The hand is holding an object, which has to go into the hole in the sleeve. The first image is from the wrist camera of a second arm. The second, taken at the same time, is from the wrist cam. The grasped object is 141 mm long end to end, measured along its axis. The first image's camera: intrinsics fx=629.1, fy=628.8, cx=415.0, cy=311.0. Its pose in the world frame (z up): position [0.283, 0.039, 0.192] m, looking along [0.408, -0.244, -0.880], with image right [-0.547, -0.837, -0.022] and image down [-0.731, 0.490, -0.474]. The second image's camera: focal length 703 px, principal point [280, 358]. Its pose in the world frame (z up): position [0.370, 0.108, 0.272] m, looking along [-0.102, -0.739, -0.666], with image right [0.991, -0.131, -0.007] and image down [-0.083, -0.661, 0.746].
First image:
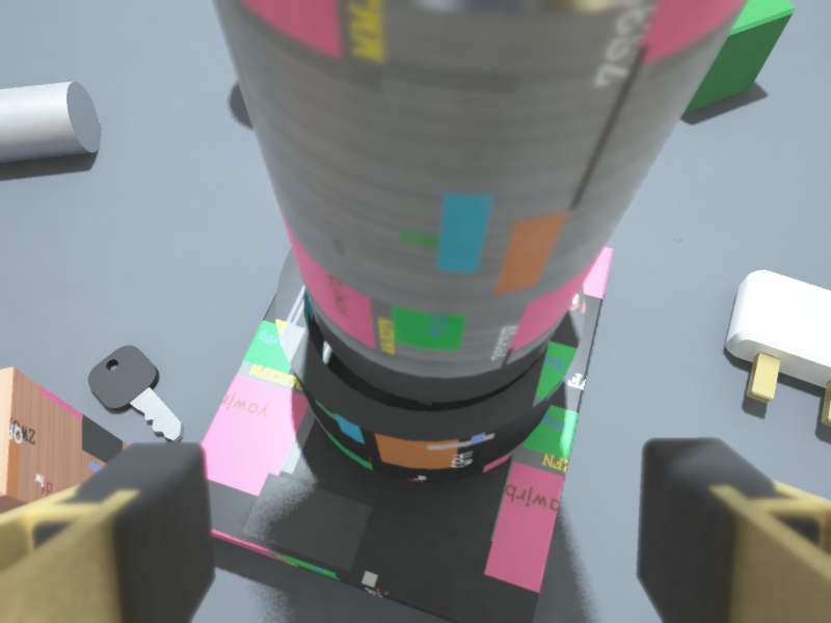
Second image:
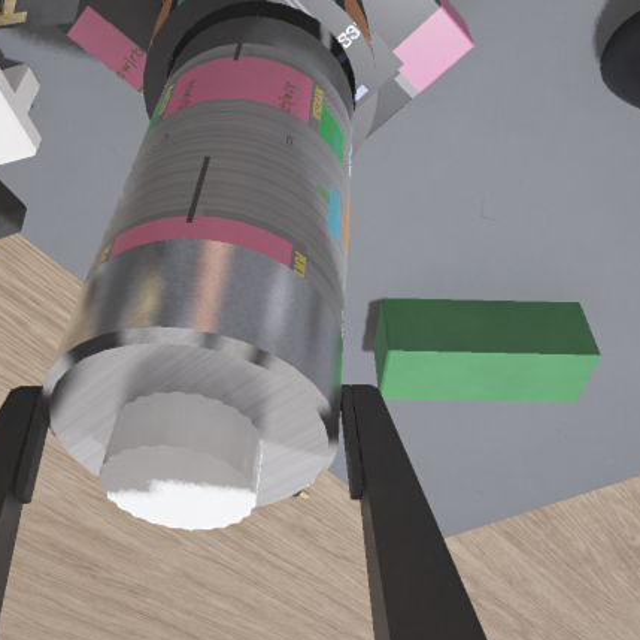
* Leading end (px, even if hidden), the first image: [436, 283]
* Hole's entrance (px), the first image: [429, 291]
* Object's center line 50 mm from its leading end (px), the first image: [450, 151]
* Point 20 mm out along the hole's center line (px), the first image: [429, 245]
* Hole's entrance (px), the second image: [260, 100]
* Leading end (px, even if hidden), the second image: [260, 109]
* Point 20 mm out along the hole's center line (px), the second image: [258, 133]
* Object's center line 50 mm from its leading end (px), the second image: [240, 202]
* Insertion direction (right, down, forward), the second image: [0.01, -0.75, 0.67]
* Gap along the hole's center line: 3 mm
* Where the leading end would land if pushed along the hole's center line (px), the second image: [260, 105]
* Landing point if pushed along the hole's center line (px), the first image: [436, 289]
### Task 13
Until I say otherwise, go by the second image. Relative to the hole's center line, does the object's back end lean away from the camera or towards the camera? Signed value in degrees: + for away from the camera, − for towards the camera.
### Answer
0
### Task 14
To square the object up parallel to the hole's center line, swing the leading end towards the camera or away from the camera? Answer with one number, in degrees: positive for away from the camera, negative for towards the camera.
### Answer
0
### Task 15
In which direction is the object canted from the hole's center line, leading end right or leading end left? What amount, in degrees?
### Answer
Right, 5°
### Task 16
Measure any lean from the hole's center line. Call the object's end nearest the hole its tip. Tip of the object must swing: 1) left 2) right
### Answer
1
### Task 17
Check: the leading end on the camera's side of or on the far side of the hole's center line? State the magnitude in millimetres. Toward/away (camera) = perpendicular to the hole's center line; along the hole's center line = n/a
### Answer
Far side, 2 mm
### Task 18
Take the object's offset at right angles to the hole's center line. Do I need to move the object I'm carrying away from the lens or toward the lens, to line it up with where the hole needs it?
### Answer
I need to move it toward the lens.
